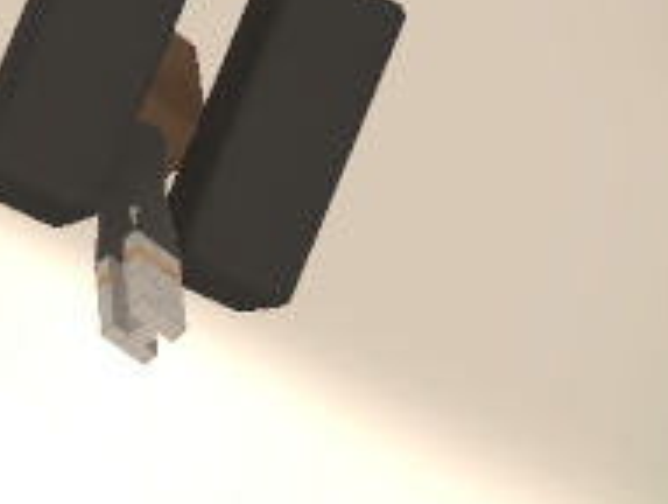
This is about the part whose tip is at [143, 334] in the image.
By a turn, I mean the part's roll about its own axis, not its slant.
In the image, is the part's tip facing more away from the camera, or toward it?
toward
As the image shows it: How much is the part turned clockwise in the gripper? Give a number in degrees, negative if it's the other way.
15
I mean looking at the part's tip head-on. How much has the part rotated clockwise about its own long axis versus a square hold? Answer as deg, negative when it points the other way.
15
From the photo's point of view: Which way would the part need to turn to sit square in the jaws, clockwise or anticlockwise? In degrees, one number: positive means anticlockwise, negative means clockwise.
15
